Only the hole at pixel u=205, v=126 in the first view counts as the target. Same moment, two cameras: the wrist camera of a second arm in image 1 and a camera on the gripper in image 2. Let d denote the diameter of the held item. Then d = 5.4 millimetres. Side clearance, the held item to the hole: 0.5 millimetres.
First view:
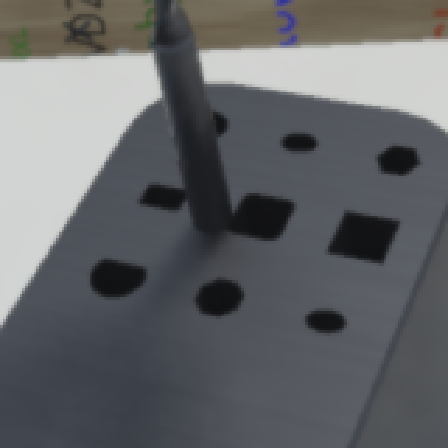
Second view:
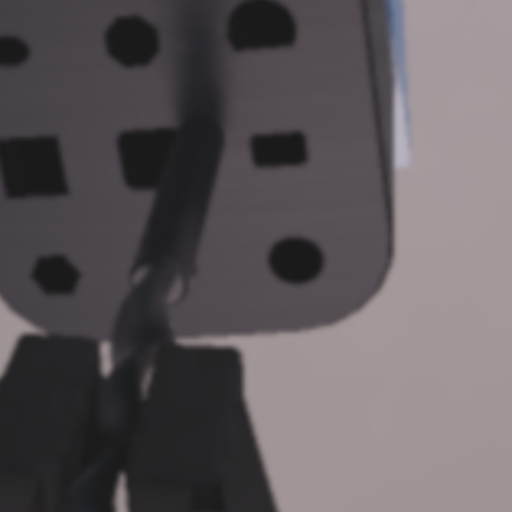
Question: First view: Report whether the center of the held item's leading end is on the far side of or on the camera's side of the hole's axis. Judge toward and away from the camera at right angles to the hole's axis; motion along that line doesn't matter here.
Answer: Camera's side
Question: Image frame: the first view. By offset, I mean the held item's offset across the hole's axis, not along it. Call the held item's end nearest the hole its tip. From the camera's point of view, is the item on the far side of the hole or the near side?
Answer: The near side
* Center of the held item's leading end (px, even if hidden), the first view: (213, 220)
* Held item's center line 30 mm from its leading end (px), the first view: (172, 40)
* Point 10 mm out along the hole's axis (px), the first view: (193, 71)
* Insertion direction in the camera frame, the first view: [0.15, 0.79, 0.60]
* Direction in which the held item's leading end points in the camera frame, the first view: [0.15, 0.79, 0.60]
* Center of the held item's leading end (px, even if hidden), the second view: (200, 136)
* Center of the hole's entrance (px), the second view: (296, 260)
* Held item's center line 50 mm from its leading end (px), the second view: (122, 410)
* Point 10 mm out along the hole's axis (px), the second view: (290, 307)
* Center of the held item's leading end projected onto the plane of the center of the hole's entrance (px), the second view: (201, 136)
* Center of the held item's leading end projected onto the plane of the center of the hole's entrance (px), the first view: (213, 221)
